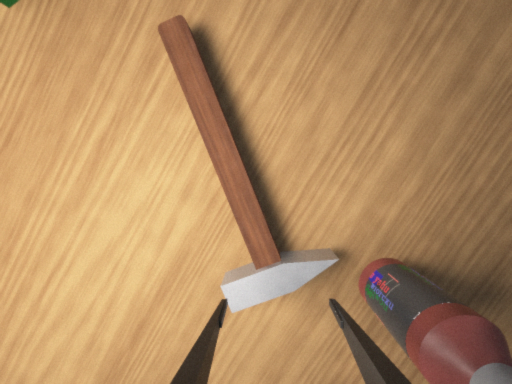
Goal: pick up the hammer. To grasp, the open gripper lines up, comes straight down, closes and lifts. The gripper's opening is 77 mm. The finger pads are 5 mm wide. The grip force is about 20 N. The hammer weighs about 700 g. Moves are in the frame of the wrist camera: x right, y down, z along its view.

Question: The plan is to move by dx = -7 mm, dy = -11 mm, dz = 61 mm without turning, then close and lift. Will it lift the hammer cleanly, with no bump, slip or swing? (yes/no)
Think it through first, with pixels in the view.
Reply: Open fingertips: (228, 261) and (302, 261)
Their height above the table: 10 mm
Way in: a finger hits the hammer at (306, 267).
Answer: no
